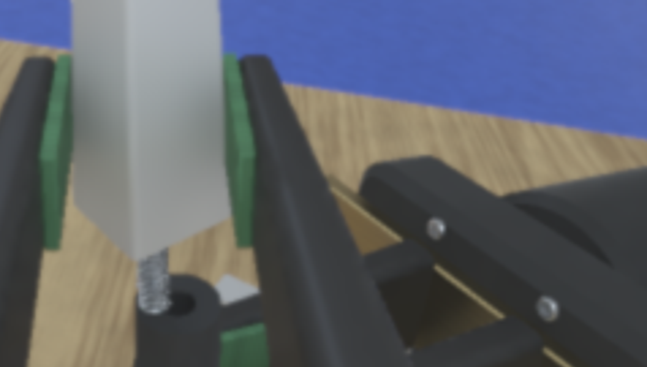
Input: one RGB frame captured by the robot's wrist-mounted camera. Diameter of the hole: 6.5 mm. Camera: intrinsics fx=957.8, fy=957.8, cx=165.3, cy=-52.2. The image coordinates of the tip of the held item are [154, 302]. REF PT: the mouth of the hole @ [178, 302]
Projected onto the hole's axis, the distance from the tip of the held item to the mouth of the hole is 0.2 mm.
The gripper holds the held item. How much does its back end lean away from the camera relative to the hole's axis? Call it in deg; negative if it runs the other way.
0

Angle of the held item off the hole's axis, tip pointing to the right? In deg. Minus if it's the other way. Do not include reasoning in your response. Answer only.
1

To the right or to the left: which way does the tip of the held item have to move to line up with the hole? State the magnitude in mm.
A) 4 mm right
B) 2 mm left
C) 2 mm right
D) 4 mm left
A

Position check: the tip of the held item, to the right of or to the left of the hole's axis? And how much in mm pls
left, 4 mm

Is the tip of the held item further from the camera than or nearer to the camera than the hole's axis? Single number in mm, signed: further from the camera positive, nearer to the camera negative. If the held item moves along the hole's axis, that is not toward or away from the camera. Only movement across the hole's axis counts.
0
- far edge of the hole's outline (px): [177, 290]
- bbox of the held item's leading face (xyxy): [138, 292, 169, 313]
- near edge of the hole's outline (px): [178, 315]
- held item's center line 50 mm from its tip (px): [146, 61]
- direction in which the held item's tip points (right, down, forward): [0.02, 0.93, 0.35]
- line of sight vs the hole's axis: 49 degrees
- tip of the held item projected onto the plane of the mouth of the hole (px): [154, 303]
